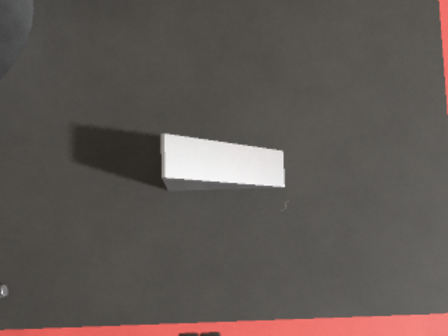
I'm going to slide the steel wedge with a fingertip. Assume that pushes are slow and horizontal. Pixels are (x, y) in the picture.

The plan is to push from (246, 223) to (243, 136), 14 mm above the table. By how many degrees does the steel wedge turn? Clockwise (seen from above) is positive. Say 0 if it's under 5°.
-53
